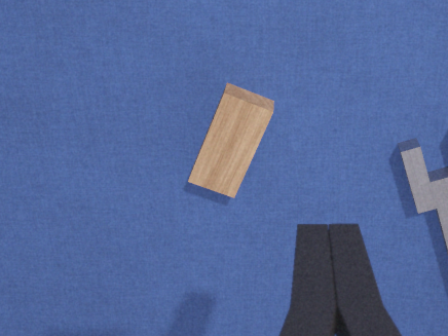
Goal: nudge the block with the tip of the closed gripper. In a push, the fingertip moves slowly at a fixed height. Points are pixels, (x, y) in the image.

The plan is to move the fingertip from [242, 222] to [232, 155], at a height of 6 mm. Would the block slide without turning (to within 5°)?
Yes.
